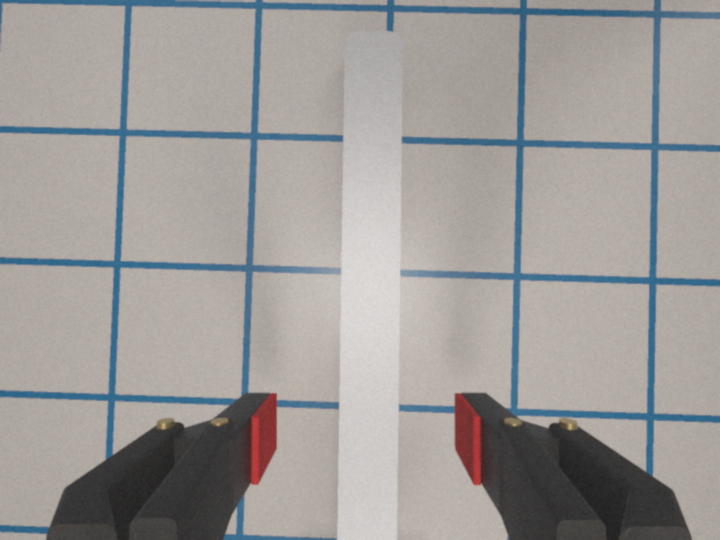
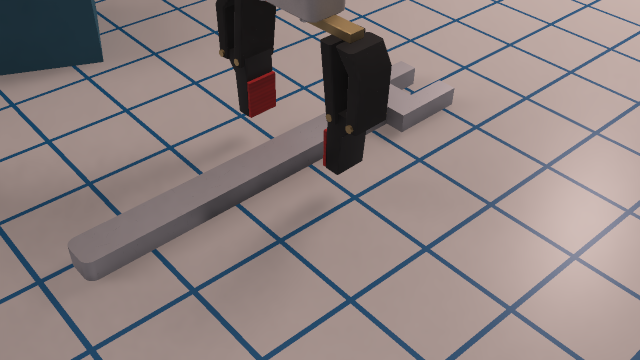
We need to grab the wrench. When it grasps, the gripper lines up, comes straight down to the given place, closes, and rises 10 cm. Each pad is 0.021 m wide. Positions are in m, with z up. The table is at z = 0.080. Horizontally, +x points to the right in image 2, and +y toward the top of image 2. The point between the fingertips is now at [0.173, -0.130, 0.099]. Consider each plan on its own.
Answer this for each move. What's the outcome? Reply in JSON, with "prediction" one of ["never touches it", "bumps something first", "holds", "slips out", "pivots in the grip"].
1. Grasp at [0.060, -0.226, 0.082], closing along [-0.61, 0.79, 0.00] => {"prediction": "pivots in the grip"}
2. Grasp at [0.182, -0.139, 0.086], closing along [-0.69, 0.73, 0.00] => {"prediction": "holds"}
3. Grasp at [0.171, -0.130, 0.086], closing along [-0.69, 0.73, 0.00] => {"prediction": "holds"}
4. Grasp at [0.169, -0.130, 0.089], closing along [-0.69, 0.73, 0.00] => {"prediction": "holds"}
